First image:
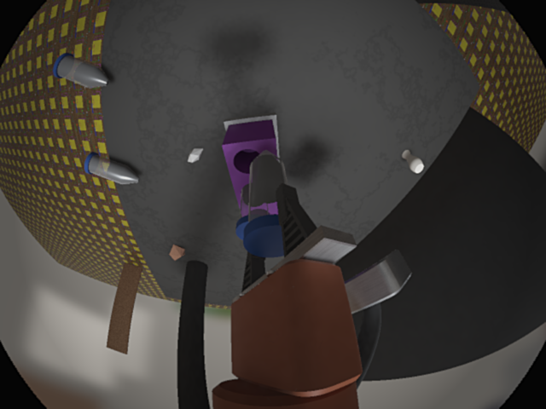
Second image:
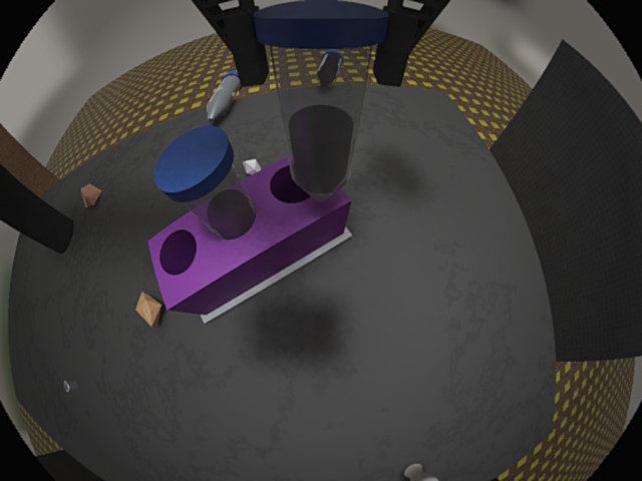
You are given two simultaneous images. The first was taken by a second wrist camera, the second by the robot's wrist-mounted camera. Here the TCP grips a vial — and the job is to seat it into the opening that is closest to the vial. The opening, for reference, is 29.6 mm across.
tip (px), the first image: [265, 153]
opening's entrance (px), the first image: [248, 161]
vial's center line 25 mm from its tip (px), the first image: [267, 168]
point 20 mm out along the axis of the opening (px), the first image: [247, 174]
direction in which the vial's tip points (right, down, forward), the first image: [-0.07, -0.72, 0.69]
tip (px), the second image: [321, 196]
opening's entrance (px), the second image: [293, 182]
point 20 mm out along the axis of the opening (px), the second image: [289, 161]
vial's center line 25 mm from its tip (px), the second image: [321, 169]
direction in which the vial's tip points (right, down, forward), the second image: [0.00, 0.35, 0.94]
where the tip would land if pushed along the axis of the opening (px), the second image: [321, 198]
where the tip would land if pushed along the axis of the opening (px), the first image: [265, 152]
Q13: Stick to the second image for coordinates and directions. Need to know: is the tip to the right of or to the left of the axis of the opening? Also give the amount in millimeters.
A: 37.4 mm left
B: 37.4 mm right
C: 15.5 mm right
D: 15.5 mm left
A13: C
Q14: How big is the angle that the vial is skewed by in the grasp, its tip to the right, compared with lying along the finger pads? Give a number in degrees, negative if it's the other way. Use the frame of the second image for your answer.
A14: 0
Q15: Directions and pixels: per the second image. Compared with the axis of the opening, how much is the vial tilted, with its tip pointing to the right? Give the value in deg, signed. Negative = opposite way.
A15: 0
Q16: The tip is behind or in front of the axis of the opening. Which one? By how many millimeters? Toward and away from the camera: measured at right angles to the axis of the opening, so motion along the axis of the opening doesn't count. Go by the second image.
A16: 13.0 mm in front
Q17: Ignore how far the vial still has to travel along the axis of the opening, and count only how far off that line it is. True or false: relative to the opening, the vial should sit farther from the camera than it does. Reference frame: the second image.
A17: True
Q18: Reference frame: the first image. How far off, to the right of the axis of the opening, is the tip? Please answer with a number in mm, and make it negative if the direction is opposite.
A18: 17.3
